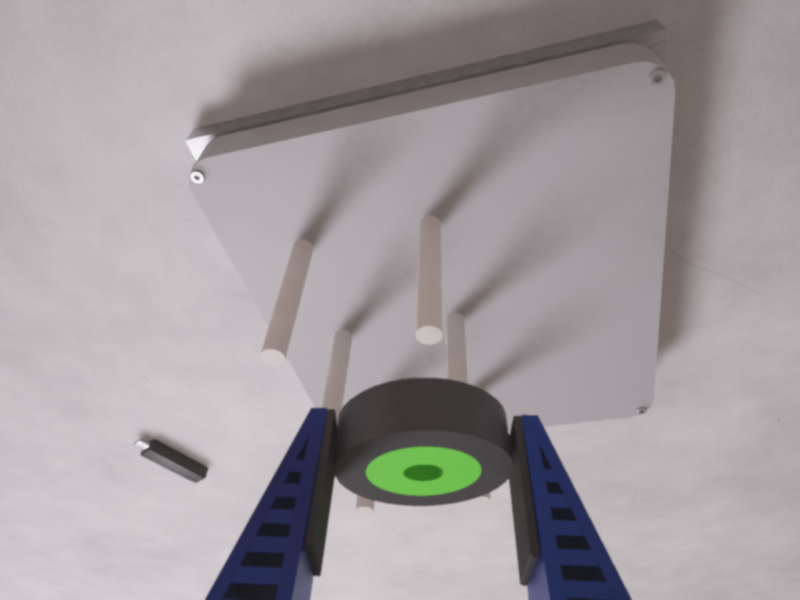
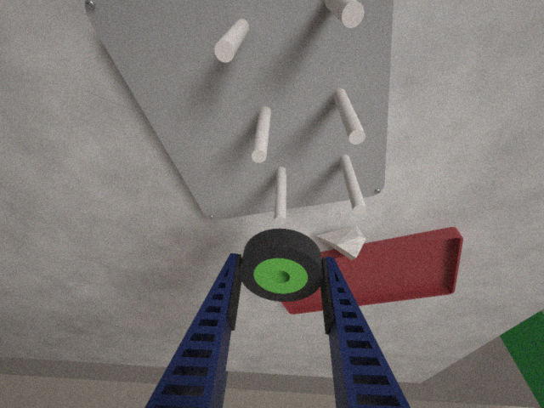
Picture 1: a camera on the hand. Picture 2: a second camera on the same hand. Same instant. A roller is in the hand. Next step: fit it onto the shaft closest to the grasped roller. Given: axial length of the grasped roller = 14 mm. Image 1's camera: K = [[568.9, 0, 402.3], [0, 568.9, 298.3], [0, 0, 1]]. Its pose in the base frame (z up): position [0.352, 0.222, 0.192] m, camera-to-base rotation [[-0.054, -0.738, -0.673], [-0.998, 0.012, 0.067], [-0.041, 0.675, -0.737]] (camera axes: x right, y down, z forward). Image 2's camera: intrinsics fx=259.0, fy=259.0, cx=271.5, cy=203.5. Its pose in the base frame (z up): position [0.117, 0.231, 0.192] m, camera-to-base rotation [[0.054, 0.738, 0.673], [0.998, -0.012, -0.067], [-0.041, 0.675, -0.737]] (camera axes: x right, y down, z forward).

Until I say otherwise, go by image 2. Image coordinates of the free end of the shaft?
(280, 221)

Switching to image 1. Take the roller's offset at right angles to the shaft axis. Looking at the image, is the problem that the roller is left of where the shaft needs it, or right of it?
It's left of it.

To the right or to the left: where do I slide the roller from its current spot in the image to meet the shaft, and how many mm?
To the right, 2 mm

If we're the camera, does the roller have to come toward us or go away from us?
toward us

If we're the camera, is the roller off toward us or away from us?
away from us

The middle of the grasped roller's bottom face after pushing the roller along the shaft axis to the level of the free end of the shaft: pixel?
(423, 339)

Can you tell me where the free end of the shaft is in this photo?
(428, 335)

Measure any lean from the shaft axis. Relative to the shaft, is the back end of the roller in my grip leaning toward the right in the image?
Yes

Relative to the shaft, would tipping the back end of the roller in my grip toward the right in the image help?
No

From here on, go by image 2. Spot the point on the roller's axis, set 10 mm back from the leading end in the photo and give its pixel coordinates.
(280, 271)

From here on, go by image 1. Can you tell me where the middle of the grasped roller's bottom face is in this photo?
(421, 421)

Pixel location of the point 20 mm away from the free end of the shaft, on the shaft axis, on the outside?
(428, 391)

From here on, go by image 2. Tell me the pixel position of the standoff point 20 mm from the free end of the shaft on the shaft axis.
(279, 246)

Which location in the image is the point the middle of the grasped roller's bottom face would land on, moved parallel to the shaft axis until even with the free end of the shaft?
(282, 219)

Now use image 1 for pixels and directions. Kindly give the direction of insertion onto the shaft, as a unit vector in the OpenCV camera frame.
[0.04, -0.67, 0.74]

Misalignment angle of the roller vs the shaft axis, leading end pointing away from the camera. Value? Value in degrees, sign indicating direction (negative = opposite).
-7

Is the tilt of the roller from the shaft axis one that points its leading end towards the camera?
yes

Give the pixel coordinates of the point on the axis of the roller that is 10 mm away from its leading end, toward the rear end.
(423, 458)

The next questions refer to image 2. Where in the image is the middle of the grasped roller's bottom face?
(282, 256)

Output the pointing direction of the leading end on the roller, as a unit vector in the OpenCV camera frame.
[0.09, -0.58, 0.81]

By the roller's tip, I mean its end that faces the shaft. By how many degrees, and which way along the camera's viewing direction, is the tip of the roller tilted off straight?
7° away from the camera
